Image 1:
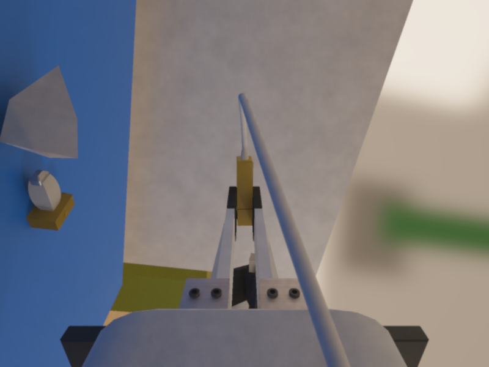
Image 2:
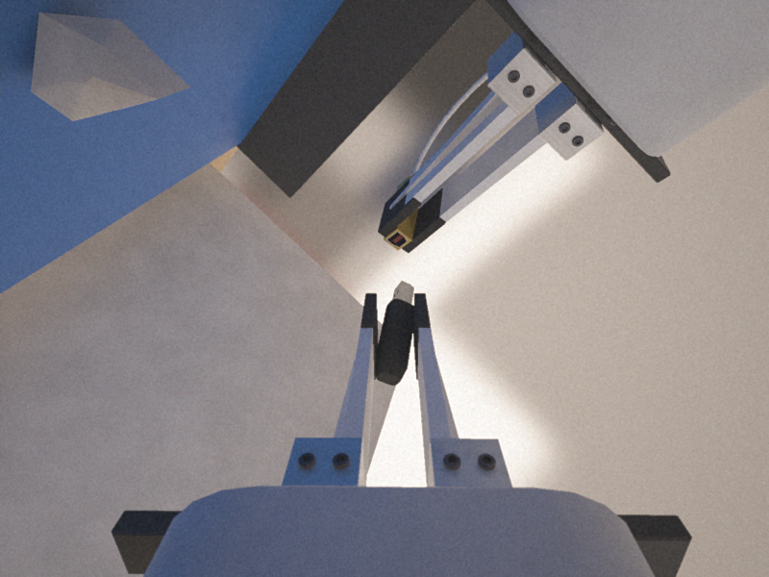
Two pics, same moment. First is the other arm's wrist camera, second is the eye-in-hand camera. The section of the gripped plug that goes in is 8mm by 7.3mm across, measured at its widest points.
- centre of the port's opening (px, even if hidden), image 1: (244, 221)
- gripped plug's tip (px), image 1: (254, 256)
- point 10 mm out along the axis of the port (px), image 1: (244, 232)
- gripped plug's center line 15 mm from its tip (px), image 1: (254, 272)
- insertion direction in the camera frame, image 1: [0.00, -0.90, -0.44]
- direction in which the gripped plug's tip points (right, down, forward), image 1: [-0.01, -0.90, -0.43]
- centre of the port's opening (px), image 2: (397, 240)
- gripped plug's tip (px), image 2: (404, 287)
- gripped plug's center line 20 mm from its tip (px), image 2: (398, 321)
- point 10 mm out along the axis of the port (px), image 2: (394, 253)
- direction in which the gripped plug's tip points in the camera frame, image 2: [0.16, -0.75, 0.64]
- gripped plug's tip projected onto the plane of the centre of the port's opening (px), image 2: (413, 245)
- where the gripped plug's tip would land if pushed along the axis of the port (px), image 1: (255, 223)
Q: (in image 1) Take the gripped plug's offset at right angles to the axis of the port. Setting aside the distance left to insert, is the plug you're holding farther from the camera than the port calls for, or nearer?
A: Nearer
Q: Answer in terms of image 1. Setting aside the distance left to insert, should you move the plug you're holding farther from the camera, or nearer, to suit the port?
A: Farther
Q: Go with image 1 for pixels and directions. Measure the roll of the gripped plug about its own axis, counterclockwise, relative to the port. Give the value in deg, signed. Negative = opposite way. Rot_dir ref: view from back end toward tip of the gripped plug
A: 15
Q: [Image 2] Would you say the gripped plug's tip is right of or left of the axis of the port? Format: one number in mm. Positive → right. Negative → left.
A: 8
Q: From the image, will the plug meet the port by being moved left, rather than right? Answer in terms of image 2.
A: Yes
